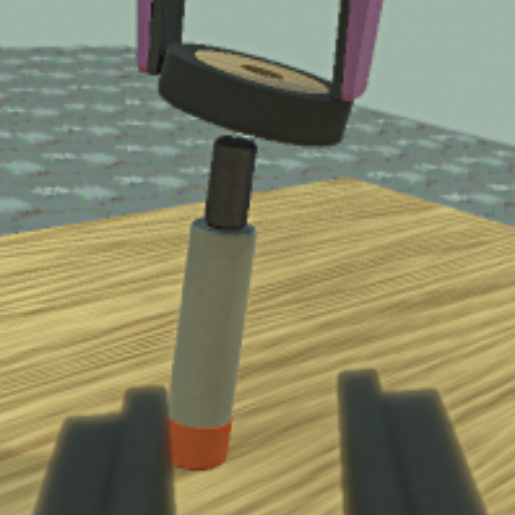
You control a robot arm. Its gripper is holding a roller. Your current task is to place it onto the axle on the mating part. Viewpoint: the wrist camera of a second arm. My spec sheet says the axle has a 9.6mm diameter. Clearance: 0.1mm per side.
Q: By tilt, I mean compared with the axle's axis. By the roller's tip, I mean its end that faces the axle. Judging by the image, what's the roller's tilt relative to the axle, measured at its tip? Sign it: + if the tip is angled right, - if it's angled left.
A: -8°

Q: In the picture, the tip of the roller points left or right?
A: left

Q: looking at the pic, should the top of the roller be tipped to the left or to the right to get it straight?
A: left

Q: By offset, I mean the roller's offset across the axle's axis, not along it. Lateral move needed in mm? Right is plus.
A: -2 mm

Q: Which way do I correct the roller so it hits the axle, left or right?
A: left
